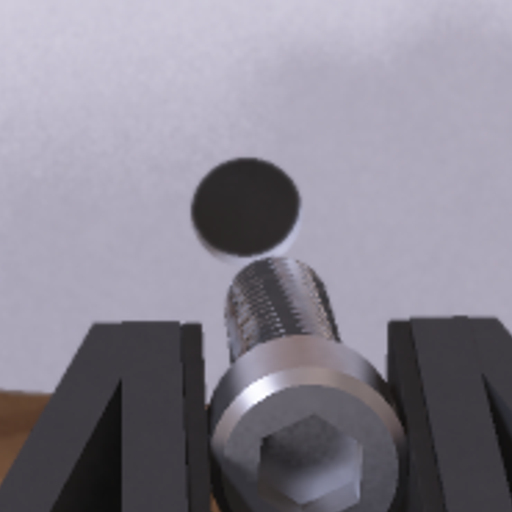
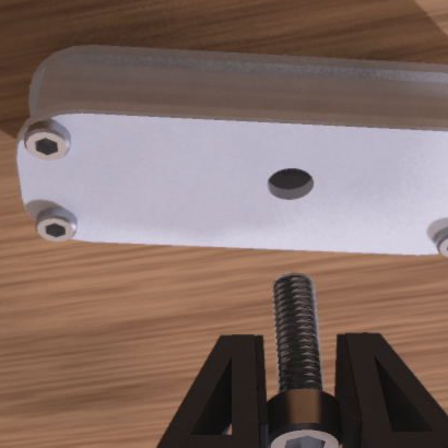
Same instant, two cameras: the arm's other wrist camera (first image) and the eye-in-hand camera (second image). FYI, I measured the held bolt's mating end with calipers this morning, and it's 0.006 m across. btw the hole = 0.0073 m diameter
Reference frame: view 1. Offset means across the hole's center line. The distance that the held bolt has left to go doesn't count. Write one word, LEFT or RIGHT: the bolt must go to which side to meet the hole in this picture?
LEFT
